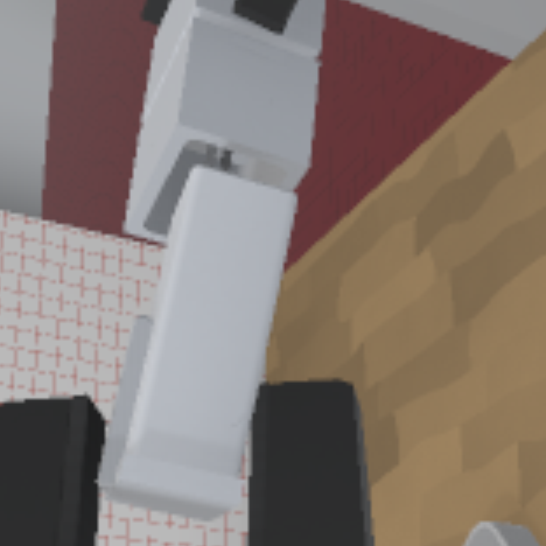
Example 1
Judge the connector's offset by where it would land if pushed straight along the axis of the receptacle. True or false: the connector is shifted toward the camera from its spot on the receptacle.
True
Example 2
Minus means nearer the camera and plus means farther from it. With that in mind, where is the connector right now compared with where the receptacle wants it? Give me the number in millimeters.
-5.5 mm
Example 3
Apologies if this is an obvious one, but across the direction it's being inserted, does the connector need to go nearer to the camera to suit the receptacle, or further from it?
further
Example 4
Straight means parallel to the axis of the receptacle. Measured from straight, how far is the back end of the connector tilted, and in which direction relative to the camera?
14.9°, away from the camera
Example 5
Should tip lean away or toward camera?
away
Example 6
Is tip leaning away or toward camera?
toward
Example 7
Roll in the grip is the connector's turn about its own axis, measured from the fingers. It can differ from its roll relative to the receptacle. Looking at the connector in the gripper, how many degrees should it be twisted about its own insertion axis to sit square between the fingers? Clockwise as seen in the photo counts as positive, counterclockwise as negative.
-22.3°
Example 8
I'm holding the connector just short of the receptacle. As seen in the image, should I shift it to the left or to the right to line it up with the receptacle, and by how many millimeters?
To the left, 1.7 mm
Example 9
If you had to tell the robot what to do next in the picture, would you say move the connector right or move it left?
I'd say move it left.
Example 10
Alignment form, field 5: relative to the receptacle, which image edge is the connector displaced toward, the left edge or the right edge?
Right edge
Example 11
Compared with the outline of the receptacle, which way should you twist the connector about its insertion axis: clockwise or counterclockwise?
Twist it clockwise.
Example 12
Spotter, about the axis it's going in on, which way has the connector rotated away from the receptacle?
Counterclockwise
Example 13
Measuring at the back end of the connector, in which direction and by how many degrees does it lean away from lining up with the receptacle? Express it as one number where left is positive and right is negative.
+4.8°
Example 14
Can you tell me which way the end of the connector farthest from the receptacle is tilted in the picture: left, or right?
Left
